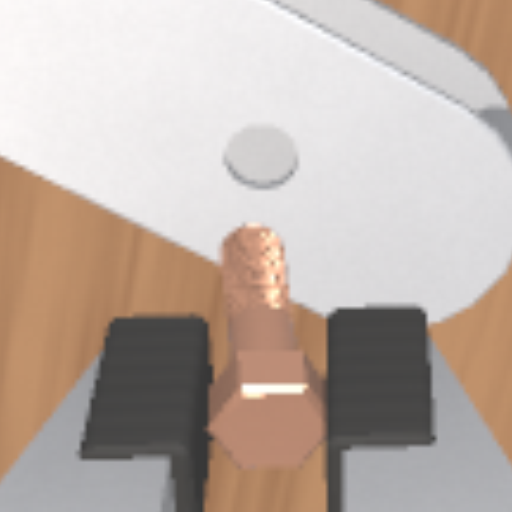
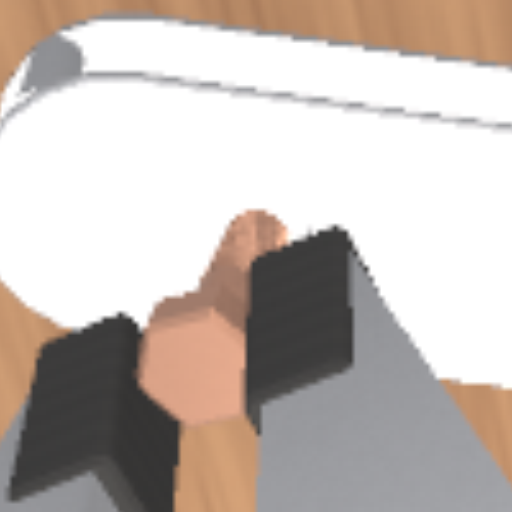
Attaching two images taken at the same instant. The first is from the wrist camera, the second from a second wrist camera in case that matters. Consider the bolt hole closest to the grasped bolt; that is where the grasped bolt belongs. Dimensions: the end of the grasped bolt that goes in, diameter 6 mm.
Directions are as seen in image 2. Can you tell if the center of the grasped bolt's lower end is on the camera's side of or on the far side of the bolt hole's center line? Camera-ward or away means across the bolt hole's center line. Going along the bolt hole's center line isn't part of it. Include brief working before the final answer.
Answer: Image 2: leading end at (258, 238), bolt hole at (273, 226)
Image 1: leading end at (251, 248), bolt hole at (261, 157)
Let g be the gap along the axis, d the offset away from image 2's camera, and s the offset to the right in image 2
s ≈ -1.3 mm
In image 2 it looks 1.1 mm out along the axis: 0.47 g + 0.88 d + 0.01 s = 1.1
In image 1 it looks 8.6 mm out along the axis: 0.46 g - 0.83 d - 0.31 s = 8.6
Solving: g = 10.2 mm, d = -4.2 mm
Answer: camera's side
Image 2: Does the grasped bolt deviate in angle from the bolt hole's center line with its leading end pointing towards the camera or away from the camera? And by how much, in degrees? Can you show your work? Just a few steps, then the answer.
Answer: Leading end at (258, 238)
20 mm back along its center line: (211, 341)
If it were straight, that would be at (249, 358)
The difference has a component of 13.3 px towards the camera
At about 10.91 px/mm, that's 13.3 / 10.91 = 1.2 mm
Its rear end leans asin(1.2 / 20) = 3° that way, so its leading end points away from the camera
Answer: 3° away
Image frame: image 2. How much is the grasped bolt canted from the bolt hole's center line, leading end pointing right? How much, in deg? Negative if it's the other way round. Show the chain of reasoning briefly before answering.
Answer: Leading end at (258, 238)
20 mm back along its center line: (211, 341)
If it were straight, that would be at (249, 358)
The difference has a component of 39.0 px left
At about 12.79 px/mm, that's 39.0 / 12.79 = 3.0 mm
Its rear end leans asin(3.0 / 20) = 9° that way, so its leading end points right
Answer: +9
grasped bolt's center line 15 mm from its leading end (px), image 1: (263, 351)
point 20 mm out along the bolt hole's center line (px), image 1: (252, 261)
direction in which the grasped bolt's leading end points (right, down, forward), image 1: [-0.16, -0.60, 0.79]
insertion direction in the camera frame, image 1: [-0.05, -0.50, 0.87]
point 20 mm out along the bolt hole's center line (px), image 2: (267, 337)
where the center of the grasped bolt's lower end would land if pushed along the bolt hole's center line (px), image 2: (261, 186)
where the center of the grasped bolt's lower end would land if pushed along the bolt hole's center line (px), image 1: (256, 196)
